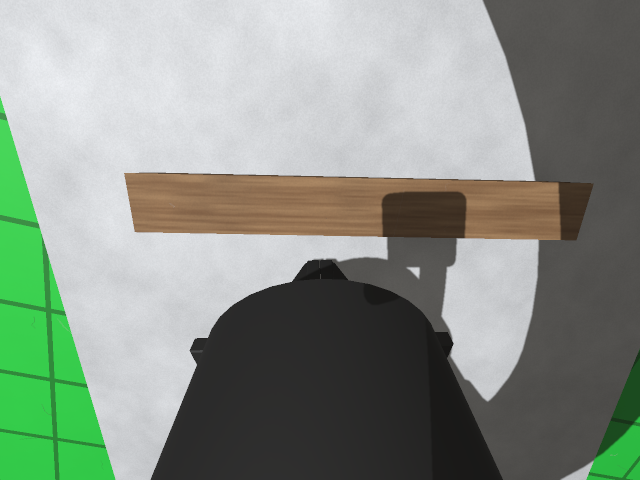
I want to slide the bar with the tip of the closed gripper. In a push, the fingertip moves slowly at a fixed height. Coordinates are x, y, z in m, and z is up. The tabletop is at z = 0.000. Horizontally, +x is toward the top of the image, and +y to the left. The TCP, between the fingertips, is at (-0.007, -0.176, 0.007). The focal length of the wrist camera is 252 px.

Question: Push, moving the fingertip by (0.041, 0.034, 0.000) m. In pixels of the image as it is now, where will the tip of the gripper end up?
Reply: (254, 192)

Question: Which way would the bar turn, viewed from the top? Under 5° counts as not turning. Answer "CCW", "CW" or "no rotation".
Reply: CW
